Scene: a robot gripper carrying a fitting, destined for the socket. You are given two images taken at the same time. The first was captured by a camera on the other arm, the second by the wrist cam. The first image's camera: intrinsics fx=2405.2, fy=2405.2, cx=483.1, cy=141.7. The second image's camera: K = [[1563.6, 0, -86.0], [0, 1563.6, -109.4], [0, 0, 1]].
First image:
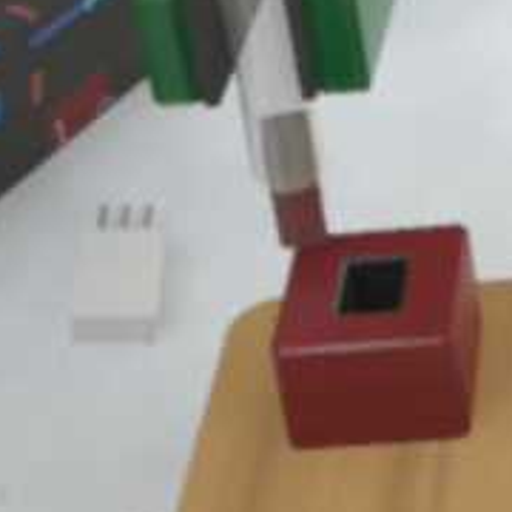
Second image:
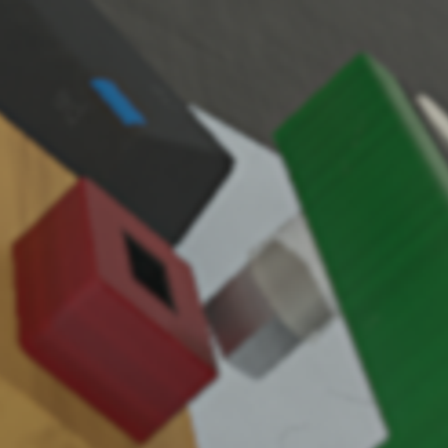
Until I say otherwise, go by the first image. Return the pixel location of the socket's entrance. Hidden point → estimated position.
x=371, y=284

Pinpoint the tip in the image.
x=303, y=227

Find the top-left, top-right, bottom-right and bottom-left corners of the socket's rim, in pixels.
x=346, y=260, x=406, y=255, x=397, y=308, x=335, y=313

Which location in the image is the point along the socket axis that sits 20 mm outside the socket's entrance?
x=337, y=92

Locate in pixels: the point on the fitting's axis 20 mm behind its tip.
x=267, y=38

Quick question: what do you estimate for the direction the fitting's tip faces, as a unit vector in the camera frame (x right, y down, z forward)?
[0.13, 0.87, 0.47]

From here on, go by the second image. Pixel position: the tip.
x=226, y=345

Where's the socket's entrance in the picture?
x=149, y=270

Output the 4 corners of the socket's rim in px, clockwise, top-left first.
x=123, y=230, x=163, y=262, x=175, y=313, x=133, y=278

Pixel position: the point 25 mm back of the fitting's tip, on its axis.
x=420, y=171

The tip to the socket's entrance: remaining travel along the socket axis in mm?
2 mm

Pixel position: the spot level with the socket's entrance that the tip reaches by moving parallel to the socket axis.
x=211, y=358

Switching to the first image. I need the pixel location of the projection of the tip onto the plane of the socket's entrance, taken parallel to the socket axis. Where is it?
x=307, y=245

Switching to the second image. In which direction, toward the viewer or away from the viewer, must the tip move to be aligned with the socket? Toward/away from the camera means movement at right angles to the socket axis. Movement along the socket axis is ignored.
away

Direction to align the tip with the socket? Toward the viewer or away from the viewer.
away

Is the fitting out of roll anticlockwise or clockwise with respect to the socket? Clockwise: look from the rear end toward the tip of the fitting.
anticlockwise

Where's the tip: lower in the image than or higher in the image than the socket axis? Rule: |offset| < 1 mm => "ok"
lower

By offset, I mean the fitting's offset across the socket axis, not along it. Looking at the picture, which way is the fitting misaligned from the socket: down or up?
Down

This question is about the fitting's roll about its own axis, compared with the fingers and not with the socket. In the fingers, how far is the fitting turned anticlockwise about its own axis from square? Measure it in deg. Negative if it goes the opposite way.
11.9
